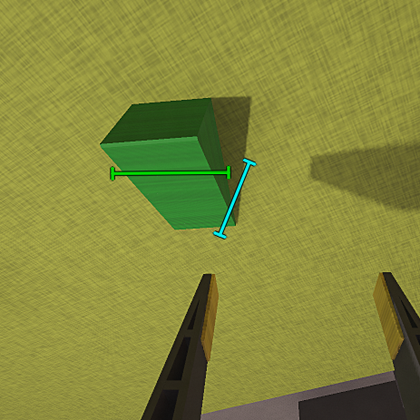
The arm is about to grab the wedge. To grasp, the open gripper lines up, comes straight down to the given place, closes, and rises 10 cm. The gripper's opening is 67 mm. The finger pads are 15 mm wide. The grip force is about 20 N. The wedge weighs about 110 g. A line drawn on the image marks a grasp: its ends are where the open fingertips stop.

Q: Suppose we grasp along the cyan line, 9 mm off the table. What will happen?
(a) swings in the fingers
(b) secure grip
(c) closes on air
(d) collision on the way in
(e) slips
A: e
